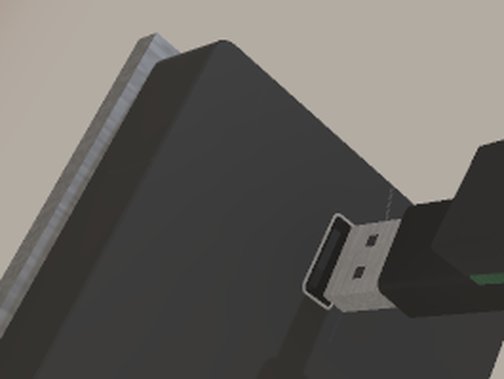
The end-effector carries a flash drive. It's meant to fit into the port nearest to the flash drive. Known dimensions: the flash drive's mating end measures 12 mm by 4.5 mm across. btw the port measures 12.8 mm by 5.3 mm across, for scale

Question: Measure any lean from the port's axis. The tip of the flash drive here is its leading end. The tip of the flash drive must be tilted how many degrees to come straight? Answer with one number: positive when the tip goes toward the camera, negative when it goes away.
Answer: -4.0°
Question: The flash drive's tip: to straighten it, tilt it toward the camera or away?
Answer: Away, by 4.0°.
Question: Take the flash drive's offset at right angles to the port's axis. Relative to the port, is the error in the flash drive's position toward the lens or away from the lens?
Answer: Toward the lens
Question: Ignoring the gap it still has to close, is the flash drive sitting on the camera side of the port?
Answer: Yes
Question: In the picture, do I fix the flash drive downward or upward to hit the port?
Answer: Fix it upward in the picture.
